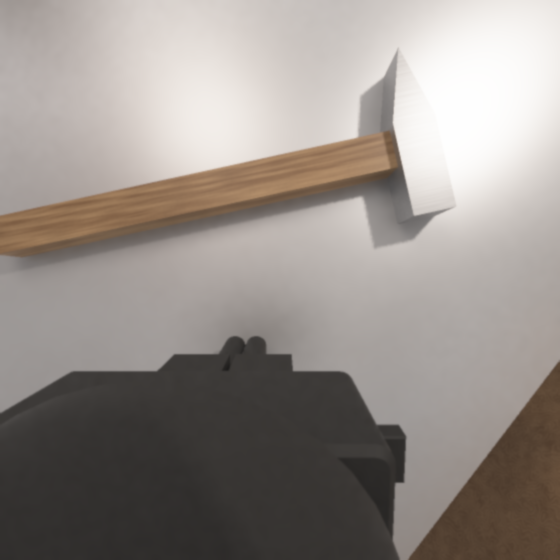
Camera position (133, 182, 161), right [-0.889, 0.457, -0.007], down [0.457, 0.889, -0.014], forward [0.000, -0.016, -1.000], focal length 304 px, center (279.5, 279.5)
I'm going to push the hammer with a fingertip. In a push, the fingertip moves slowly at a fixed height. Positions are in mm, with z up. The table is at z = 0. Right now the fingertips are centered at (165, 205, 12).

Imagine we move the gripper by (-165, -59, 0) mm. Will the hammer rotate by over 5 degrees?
Yes
